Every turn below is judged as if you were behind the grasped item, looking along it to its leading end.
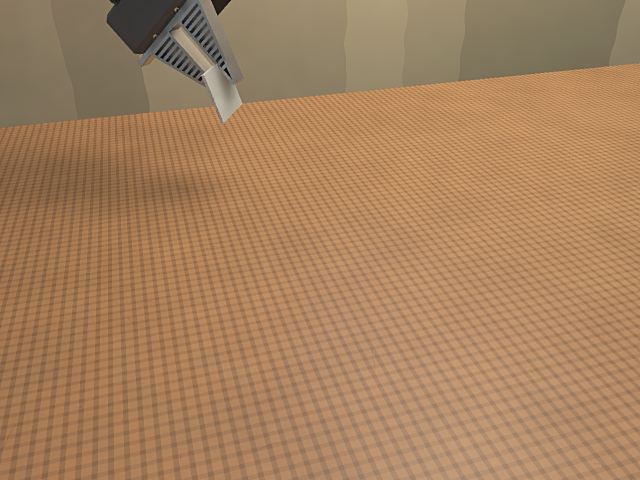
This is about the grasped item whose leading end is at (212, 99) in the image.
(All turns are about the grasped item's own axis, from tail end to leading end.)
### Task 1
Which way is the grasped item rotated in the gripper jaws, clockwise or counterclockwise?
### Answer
counterclockwise

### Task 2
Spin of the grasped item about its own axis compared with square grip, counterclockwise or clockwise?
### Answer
counterclockwise
